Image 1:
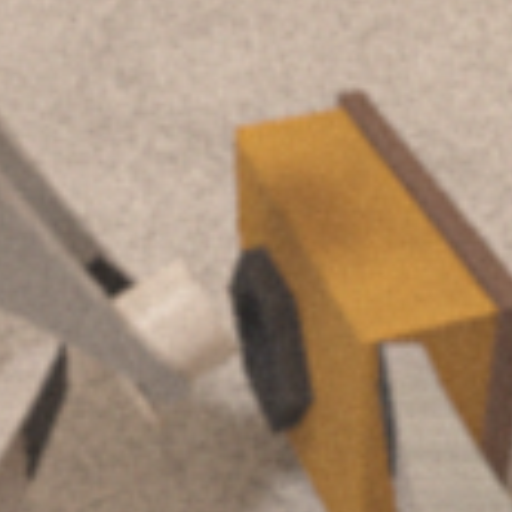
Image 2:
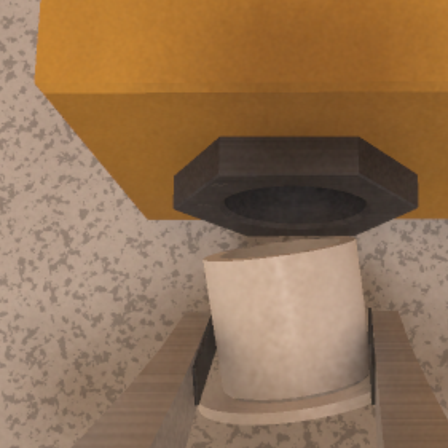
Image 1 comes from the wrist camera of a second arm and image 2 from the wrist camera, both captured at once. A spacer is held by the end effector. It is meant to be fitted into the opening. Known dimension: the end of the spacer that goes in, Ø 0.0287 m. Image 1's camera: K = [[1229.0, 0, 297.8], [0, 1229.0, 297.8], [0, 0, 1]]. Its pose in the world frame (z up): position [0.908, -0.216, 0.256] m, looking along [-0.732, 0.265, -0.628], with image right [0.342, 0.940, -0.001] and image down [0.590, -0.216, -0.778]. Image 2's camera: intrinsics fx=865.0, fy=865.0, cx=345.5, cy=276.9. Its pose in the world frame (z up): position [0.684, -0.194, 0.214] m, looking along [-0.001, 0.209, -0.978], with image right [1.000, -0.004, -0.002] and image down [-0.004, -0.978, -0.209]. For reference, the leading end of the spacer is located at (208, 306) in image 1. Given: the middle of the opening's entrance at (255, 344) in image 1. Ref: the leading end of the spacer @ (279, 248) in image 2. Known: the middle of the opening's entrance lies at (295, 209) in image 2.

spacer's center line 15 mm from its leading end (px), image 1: (158, 338)

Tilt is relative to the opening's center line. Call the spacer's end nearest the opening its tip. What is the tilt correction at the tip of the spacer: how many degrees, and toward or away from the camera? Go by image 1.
8° away from the camera

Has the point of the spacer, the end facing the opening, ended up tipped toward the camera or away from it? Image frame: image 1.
Toward the camera
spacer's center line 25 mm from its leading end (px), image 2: (298, 377)

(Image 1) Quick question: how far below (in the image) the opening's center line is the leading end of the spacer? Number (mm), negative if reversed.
-12.2

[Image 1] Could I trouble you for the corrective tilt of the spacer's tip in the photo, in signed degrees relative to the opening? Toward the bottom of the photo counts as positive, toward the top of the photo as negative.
+20°

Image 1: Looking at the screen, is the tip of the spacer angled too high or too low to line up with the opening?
Too high
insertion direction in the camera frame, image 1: [0.94, -0.22, 0.27]
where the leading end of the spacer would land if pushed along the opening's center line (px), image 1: (251, 297)
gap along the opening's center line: 11.8 mm
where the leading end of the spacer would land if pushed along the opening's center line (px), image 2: (280, 187)

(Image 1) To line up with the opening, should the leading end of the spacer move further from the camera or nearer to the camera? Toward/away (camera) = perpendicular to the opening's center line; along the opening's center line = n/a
further
